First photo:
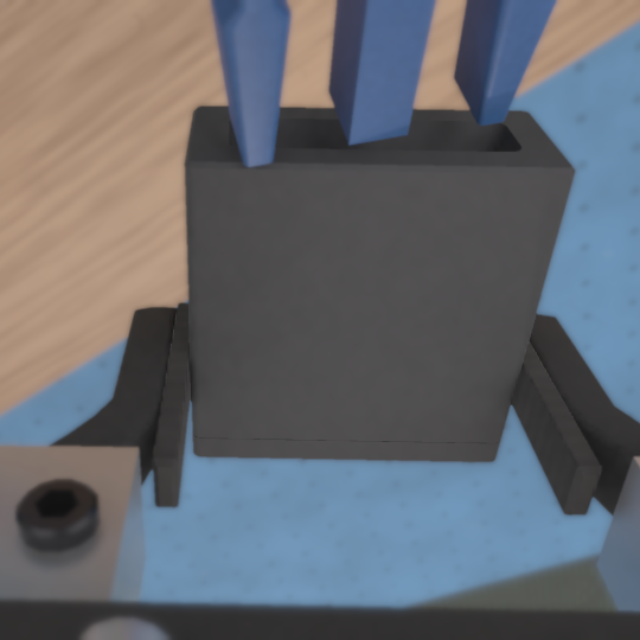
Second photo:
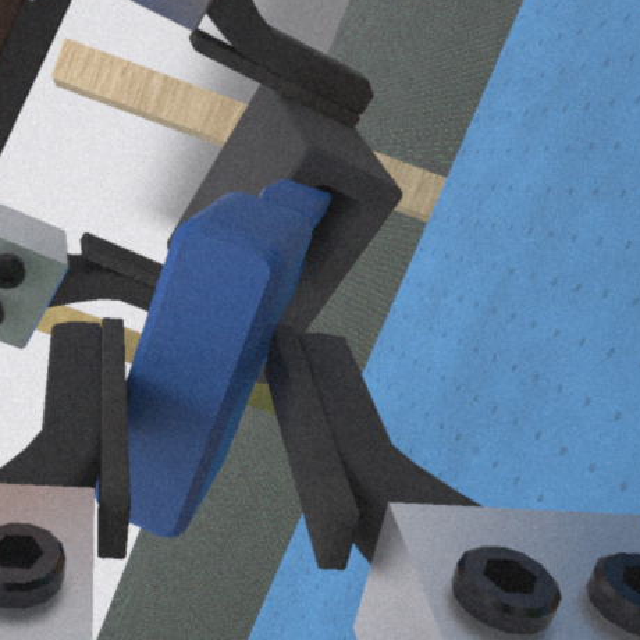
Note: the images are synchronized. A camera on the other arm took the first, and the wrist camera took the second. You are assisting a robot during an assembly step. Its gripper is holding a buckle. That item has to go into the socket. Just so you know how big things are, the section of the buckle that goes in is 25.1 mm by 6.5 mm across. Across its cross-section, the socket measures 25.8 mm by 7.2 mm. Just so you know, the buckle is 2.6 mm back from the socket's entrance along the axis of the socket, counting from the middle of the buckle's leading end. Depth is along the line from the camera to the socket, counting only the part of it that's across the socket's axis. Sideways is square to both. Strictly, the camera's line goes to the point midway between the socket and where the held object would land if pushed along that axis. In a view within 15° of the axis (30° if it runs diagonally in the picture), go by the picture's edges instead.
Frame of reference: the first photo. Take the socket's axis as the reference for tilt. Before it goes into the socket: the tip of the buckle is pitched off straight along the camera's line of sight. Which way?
Away from the lens
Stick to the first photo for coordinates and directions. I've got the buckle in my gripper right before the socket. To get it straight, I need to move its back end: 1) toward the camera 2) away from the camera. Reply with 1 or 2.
2
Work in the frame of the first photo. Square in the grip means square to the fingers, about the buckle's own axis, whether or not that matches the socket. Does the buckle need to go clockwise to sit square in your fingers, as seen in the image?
No
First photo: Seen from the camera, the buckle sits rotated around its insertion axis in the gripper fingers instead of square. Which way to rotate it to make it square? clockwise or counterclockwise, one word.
counterclockwise
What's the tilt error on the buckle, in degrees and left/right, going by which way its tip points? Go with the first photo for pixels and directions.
1.8° left
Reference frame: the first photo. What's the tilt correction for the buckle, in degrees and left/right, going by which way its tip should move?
1.8° right
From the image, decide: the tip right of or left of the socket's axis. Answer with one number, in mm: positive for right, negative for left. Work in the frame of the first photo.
-0.6
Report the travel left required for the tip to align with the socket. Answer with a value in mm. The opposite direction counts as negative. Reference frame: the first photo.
-0.6
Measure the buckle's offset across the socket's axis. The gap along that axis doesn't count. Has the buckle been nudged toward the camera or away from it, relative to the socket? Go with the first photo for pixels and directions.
Toward it
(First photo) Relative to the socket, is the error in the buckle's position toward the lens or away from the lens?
Toward the lens
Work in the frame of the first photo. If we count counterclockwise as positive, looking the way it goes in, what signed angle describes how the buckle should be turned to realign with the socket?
-12.5°
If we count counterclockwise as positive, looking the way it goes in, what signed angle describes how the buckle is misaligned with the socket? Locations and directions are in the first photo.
12.5°
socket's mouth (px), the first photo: (370, 134)
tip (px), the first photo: (366, 117)
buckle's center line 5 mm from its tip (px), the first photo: (373, 70)
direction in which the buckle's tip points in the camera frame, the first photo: [0.03, 0.52, 0.85]
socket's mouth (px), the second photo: (286, 275)
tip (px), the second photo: (275, 269)
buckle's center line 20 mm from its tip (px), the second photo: (242, 310)
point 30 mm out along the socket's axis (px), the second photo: (335, 406)
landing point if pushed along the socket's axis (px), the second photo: (272, 260)
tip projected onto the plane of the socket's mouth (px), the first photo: (363, 146)
